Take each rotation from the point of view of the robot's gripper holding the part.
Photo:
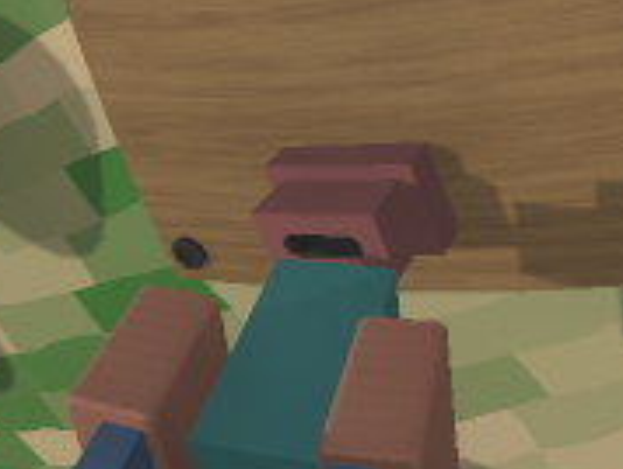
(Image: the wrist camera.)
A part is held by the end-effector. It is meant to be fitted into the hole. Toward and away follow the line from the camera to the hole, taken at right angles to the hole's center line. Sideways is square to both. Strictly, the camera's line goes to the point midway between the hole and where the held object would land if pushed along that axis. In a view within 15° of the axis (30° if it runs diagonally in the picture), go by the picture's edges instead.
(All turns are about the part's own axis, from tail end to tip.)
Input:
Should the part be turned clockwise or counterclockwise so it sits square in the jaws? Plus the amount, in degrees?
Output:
0°
